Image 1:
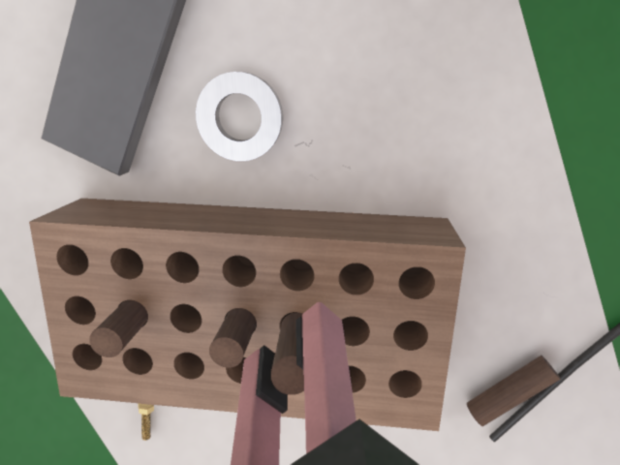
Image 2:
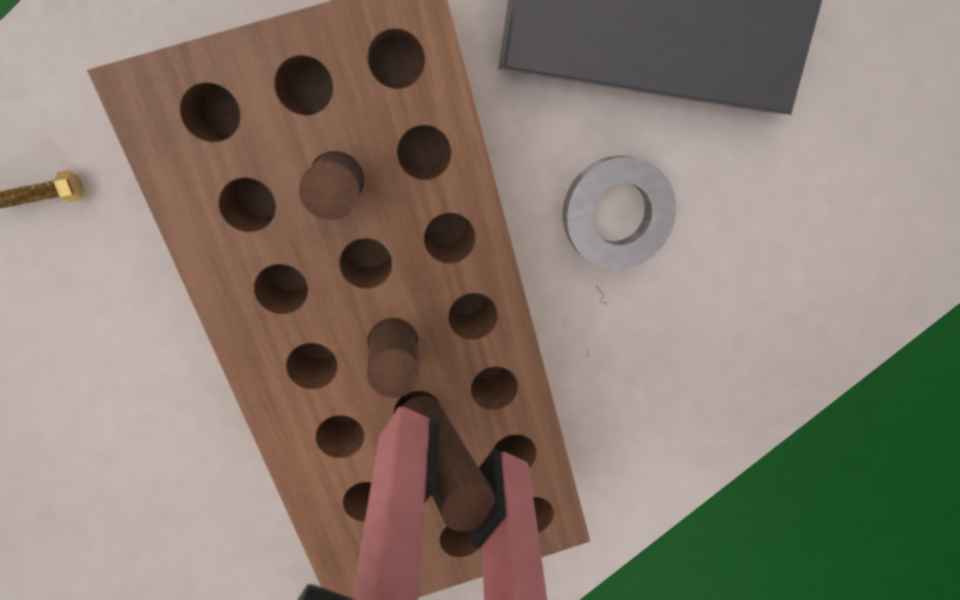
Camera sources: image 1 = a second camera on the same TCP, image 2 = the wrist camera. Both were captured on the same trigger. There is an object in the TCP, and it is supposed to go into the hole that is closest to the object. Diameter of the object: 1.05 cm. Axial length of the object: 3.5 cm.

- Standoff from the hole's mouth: 1.2 mm
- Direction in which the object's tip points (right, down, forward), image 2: [-0.33, -0.32, 0.89]
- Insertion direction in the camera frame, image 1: [0.10, -0.32, 0.94]
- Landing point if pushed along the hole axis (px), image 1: (297, 325)

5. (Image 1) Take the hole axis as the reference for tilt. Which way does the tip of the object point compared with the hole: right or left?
Left

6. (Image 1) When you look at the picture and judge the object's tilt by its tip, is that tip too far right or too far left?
The tip is too far left.
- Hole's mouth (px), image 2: (417, 412)
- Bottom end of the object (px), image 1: (296, 327)
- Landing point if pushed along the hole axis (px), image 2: (420, 413)

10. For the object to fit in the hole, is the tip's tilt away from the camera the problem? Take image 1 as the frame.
Yes

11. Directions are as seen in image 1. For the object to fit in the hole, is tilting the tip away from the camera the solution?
No
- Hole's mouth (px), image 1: (295, 327)
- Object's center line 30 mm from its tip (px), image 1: (292, 366)
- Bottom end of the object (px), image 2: (420, 416)
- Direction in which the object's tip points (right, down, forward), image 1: [0.01, -0.14, 0.99]
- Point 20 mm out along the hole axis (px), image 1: (287, 362)
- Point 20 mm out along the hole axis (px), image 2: (422, 458)

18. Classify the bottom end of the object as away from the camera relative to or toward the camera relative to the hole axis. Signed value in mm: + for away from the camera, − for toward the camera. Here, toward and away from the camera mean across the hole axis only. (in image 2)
0.3
